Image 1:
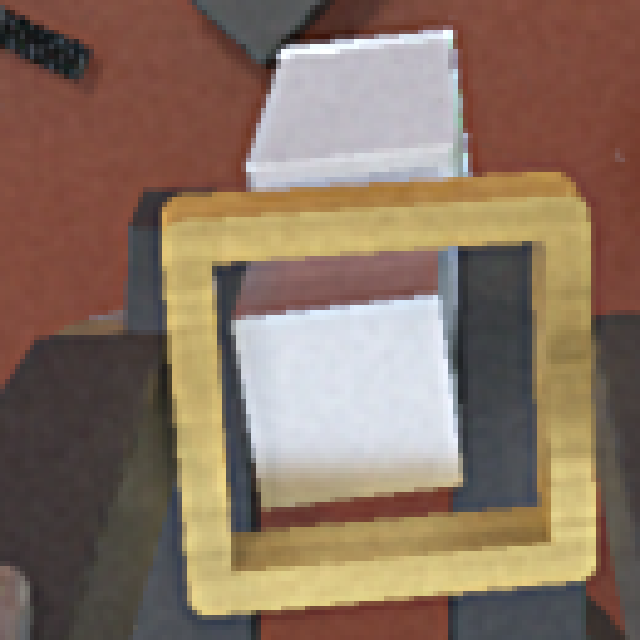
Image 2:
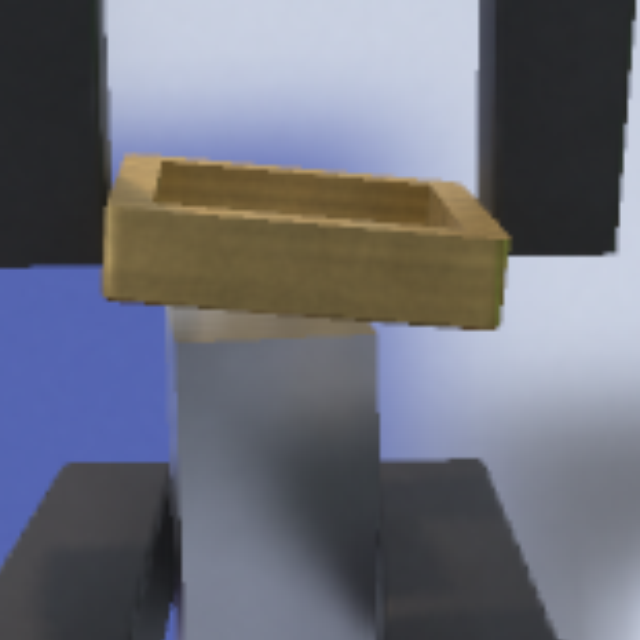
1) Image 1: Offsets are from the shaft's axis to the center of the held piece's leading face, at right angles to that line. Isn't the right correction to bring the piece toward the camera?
No

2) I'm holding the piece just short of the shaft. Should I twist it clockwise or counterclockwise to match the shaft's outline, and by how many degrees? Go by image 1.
Counterclockwise, 4.7 degrees.

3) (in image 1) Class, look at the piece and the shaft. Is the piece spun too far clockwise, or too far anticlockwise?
clockwise

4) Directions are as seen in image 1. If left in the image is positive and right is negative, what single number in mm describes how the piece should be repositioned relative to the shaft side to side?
+2.0 mm

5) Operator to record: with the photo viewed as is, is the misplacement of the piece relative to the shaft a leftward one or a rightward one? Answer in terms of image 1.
Rightward

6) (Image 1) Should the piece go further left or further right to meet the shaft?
left

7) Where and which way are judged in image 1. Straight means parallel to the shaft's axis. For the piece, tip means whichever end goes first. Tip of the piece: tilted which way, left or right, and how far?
6.0° to the left
